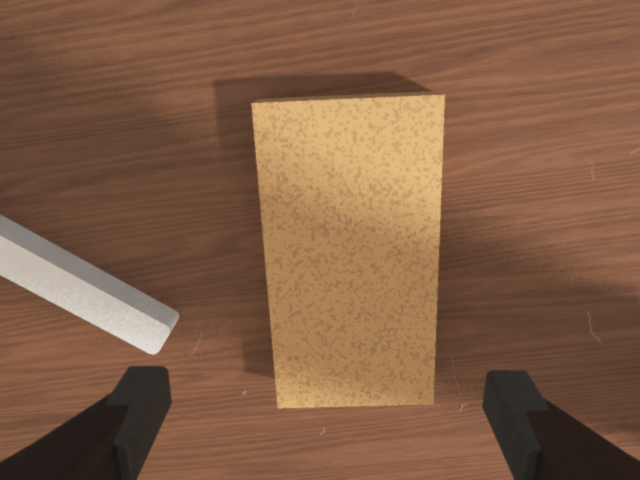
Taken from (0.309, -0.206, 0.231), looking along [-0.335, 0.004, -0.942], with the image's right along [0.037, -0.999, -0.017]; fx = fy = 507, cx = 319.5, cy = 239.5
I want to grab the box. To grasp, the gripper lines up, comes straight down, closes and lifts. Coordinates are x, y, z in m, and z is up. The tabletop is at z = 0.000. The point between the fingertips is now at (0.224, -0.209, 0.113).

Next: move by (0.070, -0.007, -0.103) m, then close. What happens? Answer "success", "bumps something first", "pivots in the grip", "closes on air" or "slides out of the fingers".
success

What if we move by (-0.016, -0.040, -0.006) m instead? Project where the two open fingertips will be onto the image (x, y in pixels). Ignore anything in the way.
(312, 425) and (603, 428)

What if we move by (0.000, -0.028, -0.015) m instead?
(277, 360) and (562, 363)

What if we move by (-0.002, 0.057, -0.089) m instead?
(101, 262) and (294, 264)

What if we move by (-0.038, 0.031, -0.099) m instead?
(171, 326) and (349, 328)
